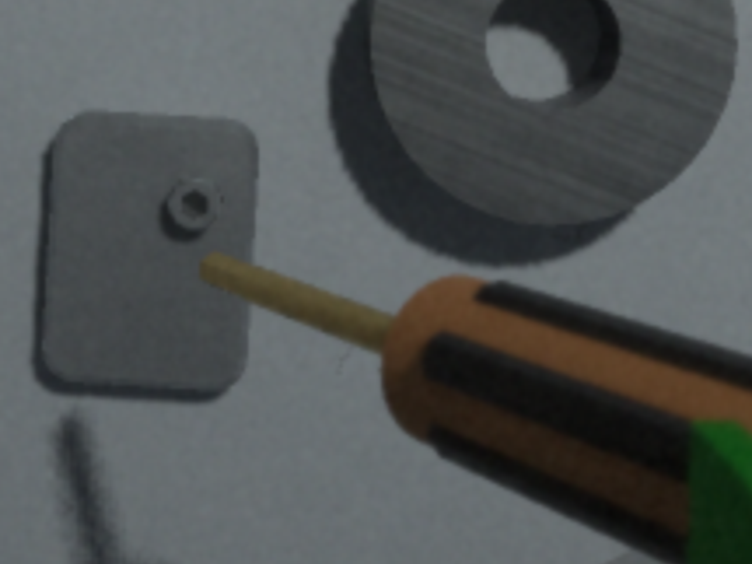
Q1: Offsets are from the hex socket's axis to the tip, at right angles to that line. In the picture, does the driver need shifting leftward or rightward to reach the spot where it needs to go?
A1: It needs shifting leftward.
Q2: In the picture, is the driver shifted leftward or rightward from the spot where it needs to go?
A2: It's shifted rightward.
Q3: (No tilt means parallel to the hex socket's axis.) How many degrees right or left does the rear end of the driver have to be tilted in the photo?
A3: 30° left.
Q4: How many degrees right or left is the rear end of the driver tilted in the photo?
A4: 30° right.
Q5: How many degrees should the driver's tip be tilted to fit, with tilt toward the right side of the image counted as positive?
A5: 30°
